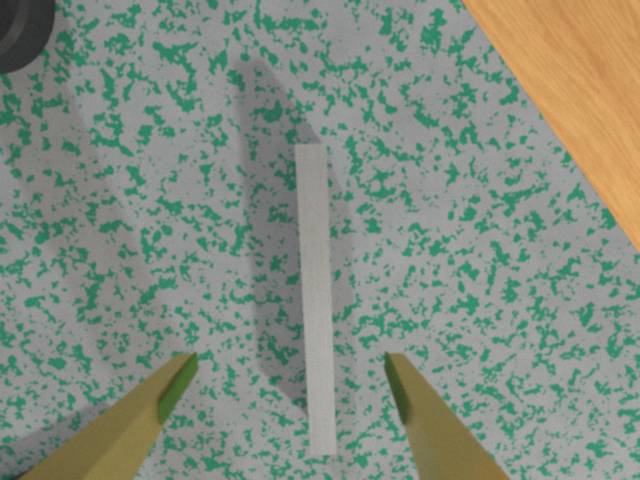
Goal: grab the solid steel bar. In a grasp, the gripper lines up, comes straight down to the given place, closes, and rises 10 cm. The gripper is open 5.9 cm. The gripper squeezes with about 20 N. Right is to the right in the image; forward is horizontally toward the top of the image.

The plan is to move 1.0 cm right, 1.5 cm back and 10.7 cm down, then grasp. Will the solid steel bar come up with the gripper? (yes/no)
yes

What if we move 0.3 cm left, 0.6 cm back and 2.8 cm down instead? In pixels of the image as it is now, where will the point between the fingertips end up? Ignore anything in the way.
[290, 334]

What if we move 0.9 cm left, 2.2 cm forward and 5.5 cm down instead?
[282, 251]

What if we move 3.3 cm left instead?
[185, 360]

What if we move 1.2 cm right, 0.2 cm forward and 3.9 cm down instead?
[328, 306]

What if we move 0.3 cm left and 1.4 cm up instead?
[275, 388]

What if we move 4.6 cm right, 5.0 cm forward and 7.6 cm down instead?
[391, 190]
